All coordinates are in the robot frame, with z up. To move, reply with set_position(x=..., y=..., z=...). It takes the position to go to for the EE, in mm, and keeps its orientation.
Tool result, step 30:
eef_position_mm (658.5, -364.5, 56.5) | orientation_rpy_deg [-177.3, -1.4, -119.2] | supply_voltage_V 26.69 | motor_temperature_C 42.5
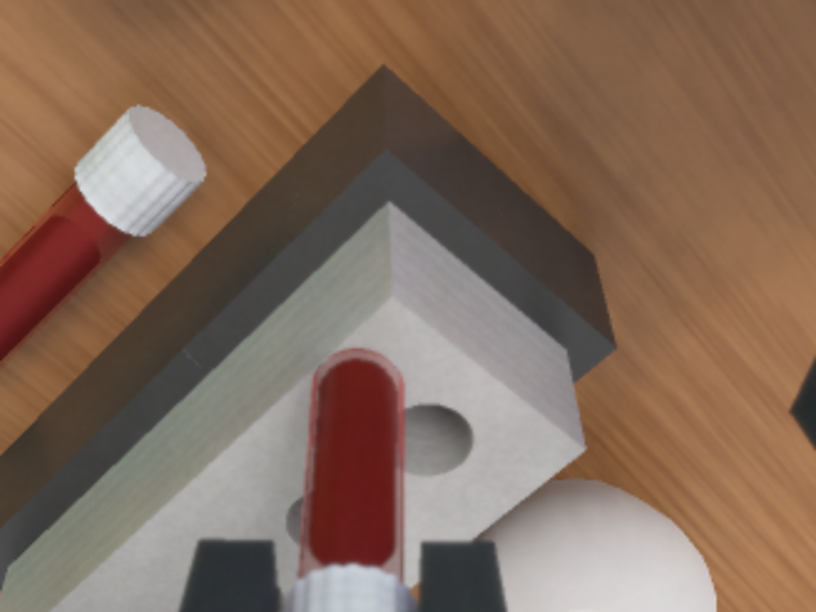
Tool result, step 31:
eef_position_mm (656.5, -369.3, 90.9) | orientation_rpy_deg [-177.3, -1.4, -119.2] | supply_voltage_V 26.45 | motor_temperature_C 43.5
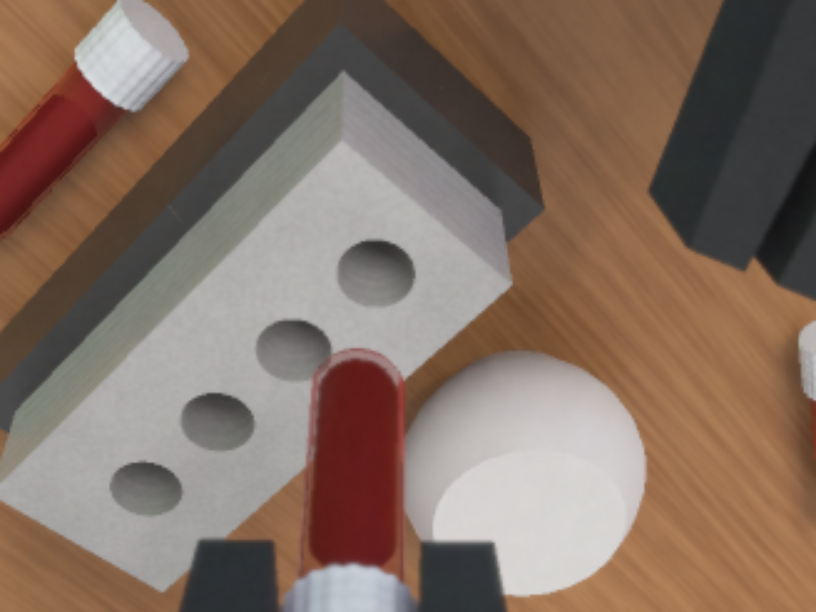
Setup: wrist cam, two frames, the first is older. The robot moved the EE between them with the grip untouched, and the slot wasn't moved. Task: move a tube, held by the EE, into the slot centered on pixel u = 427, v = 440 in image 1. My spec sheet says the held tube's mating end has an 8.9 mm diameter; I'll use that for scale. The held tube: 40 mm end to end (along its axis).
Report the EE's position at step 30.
(658.5, -364.5, 56.5)
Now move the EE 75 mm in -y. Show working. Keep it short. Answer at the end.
Now at (656.5, -369.3, 90.9)
Move by (0.0, -75.0, 0.0)
x: 656.5 + 0.0 = 656.5
y: -369.3 - 75.0 = -444.3
z: 90.9 + 0.0 = 90.9
Answer: set_position(x=656.5, y=-444.3, z=90.9)
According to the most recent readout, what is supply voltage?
26.45 V
